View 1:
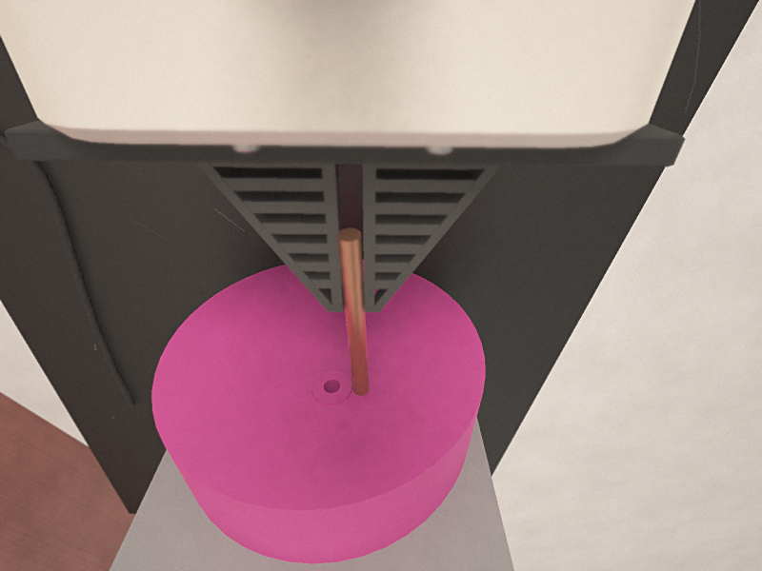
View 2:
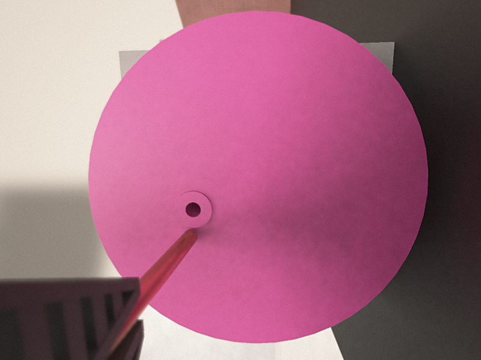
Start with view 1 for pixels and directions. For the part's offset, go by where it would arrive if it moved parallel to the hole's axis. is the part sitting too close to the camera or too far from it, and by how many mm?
too close to the camera, 2.6 mm
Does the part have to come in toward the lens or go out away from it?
out
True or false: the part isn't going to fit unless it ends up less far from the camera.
False
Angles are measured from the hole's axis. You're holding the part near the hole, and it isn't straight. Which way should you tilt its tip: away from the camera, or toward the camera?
toward
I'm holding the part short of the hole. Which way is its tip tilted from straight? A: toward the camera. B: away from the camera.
B
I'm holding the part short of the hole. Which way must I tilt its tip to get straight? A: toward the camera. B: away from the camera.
A
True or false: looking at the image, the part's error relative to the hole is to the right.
True
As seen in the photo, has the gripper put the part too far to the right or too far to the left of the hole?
It has put it too far to the right.
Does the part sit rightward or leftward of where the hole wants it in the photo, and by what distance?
Rightward, 10.4 mm
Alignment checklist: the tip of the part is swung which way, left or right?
right
